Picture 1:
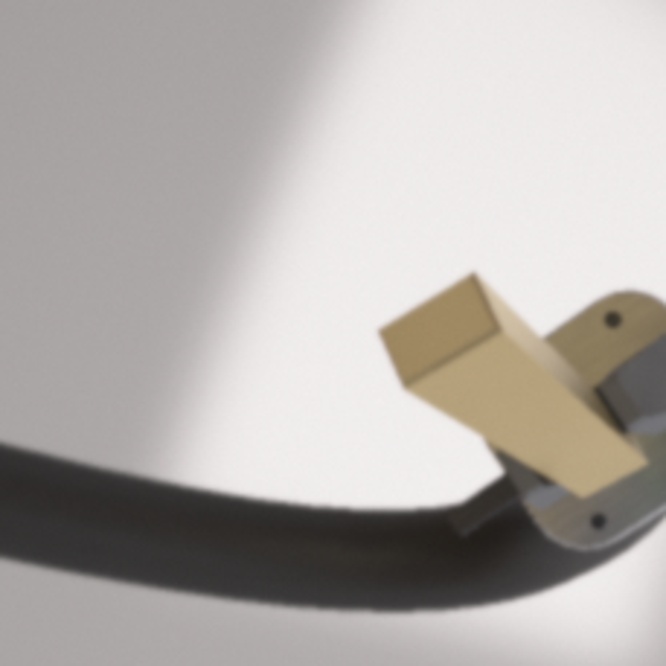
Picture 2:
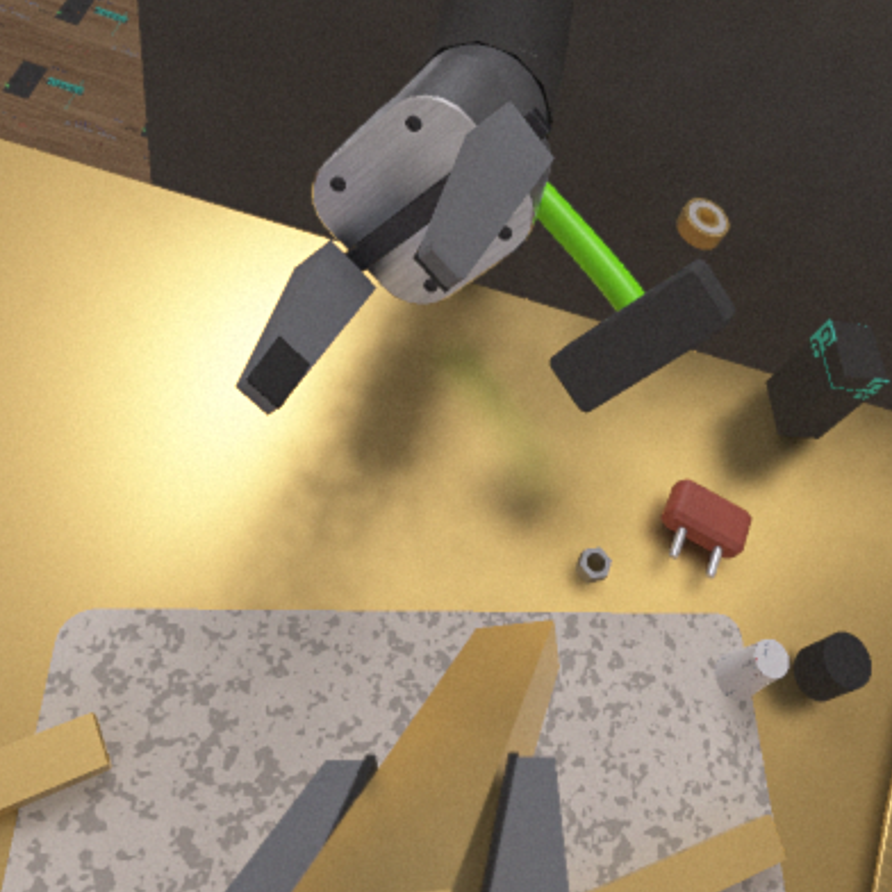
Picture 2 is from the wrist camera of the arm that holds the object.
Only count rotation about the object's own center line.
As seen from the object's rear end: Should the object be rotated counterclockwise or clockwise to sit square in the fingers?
Clockwise

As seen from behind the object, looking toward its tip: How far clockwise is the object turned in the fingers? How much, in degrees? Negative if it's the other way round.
-5

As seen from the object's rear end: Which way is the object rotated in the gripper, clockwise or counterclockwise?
Counterclockwise

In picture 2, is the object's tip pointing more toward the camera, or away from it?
Away

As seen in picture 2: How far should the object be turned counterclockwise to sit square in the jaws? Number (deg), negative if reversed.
-5
